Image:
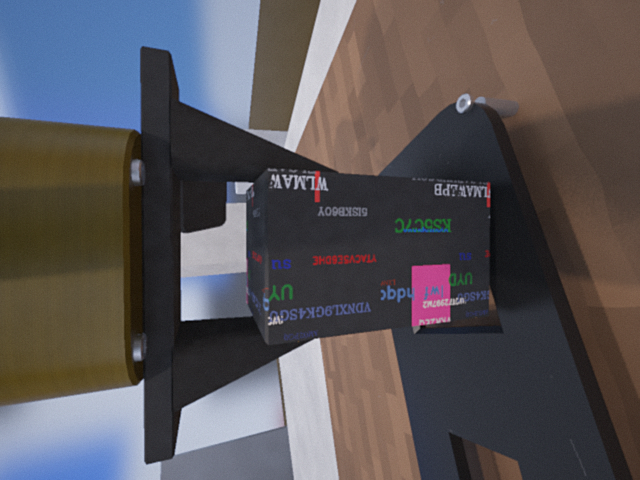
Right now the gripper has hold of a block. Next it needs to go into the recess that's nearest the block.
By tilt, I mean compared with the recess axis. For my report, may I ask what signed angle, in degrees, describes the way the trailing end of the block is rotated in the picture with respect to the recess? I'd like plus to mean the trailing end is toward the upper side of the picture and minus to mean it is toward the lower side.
+2°

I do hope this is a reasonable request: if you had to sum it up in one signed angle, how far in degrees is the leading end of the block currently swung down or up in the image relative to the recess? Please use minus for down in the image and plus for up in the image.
-2°

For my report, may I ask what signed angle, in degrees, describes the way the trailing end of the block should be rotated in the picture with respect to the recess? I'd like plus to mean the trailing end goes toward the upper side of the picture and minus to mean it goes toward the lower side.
-2°

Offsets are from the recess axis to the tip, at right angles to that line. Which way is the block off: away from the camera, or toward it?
toward

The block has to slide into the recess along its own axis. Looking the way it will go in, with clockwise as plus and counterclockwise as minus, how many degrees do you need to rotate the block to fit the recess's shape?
-19°

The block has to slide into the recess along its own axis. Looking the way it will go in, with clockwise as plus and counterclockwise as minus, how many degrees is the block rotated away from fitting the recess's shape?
+19°

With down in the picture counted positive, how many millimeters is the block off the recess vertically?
-8.7 mm

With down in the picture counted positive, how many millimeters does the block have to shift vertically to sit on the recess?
8.7 mm
